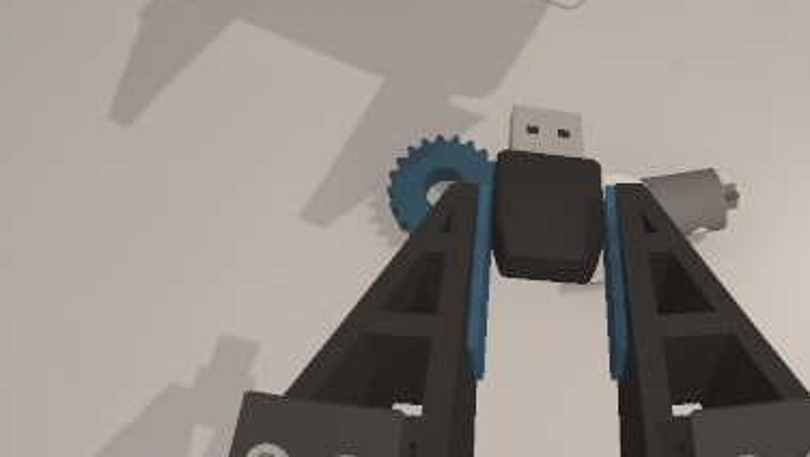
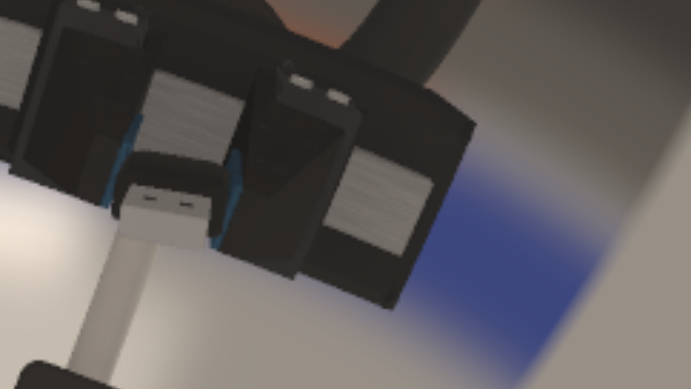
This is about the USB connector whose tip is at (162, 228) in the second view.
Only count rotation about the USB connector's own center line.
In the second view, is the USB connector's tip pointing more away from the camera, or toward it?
Toward

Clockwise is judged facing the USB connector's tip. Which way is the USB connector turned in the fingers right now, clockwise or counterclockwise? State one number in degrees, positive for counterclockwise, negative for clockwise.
+11

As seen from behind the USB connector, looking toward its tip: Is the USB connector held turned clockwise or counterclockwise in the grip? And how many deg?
Clockwise, 11°
